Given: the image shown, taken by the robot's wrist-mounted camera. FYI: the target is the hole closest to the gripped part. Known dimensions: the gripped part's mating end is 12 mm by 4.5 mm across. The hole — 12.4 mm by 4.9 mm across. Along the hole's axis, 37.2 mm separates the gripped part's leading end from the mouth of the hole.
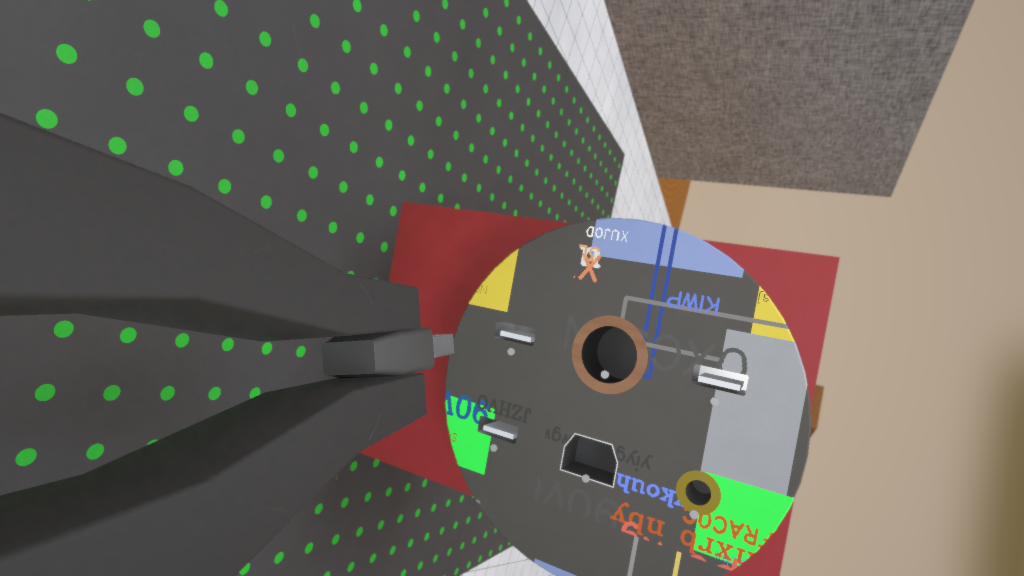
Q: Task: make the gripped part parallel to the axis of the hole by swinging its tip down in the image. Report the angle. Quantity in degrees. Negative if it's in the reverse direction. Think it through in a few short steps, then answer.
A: Tip at (430, 345)
20 mm back along its center line: (377, 353)
If it were straight, that would be at (372, 348)
The difference has a component of 5.5 px down in the image
At about 5.22 px/mm, that's 5.5 / 5.22 = 1.1 mm
Its rear end leans asin(1.1 / 20) = 3° that way, so its tip points up in the image
Answer: 3
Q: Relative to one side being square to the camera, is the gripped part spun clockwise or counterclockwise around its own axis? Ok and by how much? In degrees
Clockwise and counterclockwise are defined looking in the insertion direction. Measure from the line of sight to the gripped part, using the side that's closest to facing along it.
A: clockwise, 5°
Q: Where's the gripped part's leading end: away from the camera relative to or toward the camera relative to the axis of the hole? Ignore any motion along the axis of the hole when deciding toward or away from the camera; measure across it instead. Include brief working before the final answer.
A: Tip at (430, 345), hole at (514, 333)
Gap along the axis ≈ 37.2 mm
Pushed straight in, it lands at (504, 341)
Its miss has a component of 10.7 px away from the camera
Scale that way ≈ 3.2 px/mm
Offset = 10.7 / 3.2 = 3.3 mm
Answer: away
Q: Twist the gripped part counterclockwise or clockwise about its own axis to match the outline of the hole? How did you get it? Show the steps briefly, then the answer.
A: Across its tip, its midline runs from (429, 335) to (431, 355)
Matched to the hole, that would run from (432, 335) to (428, 354)
So it's rolled about 15° counterclockwise
Answer: clockwise
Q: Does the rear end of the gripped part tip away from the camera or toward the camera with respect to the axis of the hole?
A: toward
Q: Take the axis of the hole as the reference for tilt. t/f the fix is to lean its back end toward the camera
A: false
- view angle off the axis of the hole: 25°
